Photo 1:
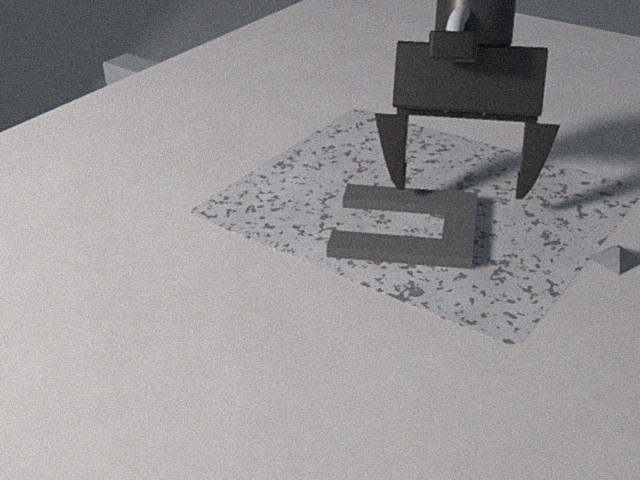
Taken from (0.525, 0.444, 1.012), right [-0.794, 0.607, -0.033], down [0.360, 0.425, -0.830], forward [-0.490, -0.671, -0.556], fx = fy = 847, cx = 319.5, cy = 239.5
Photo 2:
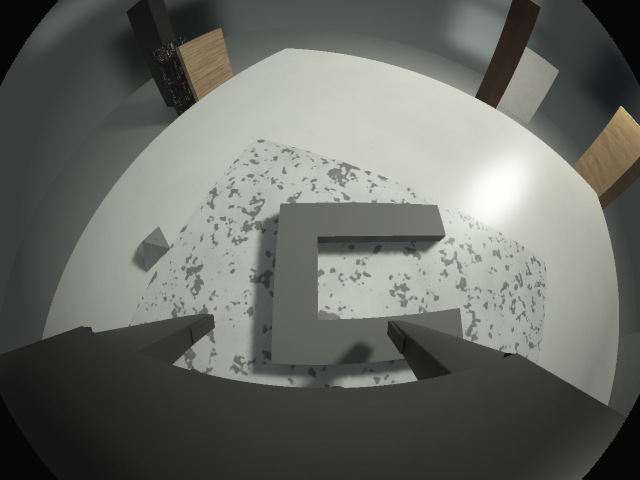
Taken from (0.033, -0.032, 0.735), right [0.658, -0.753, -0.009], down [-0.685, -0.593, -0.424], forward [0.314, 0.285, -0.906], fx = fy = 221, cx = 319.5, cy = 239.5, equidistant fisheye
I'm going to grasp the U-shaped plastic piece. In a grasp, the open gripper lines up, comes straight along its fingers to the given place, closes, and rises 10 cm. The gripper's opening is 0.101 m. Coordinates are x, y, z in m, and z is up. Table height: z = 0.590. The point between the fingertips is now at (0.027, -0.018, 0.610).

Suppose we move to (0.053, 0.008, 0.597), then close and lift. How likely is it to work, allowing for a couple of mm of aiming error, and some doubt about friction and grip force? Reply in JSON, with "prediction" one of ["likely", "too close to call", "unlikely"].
{"prediction": "likely"}
